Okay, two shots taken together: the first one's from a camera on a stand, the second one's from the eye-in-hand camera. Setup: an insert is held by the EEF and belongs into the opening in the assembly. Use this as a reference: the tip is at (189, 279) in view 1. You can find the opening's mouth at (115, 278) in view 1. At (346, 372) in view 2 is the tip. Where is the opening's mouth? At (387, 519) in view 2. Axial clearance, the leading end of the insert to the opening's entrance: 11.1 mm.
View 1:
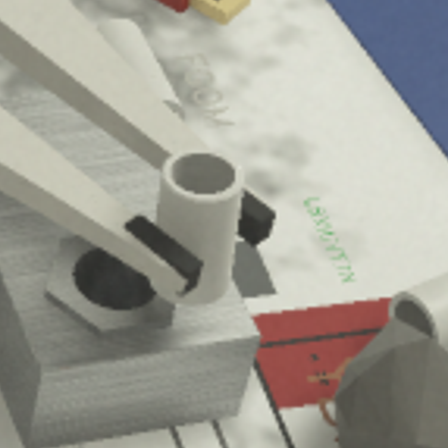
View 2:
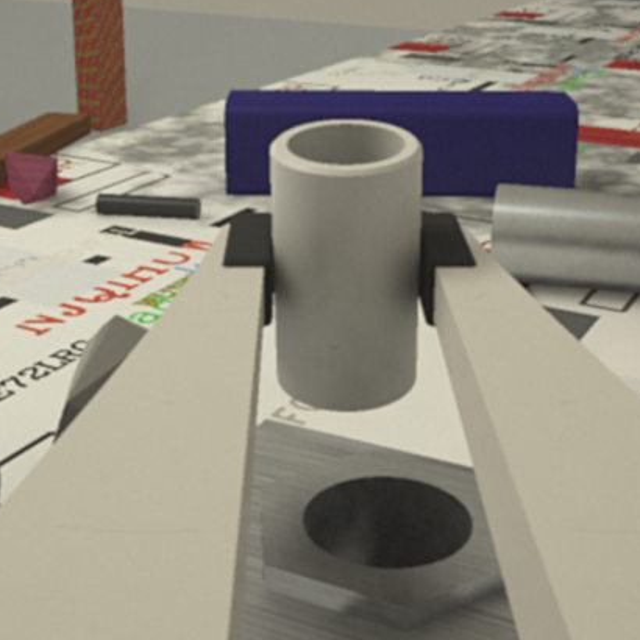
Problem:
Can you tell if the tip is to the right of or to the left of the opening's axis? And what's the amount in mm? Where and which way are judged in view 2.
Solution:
Left, 5.3 mm
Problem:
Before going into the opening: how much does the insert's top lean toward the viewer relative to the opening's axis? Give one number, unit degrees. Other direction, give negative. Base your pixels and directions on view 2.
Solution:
7
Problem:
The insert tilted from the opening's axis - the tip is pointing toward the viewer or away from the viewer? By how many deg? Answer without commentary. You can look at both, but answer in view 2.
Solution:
Away, 7°
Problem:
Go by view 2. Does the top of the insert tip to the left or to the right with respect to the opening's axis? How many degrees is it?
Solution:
Left, 1°
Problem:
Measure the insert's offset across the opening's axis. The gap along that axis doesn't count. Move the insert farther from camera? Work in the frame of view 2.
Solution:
No
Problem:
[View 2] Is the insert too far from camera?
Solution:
Yes
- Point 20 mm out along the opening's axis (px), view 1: (129, 220)
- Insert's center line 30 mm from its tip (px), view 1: (202, 179)
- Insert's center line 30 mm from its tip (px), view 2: (346, 156)
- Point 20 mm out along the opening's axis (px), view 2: (390, 363)
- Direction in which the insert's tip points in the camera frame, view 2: [0.02, 0.93, 0.38]
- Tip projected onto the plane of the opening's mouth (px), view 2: (345, 450)
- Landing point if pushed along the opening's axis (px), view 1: (181, 311)
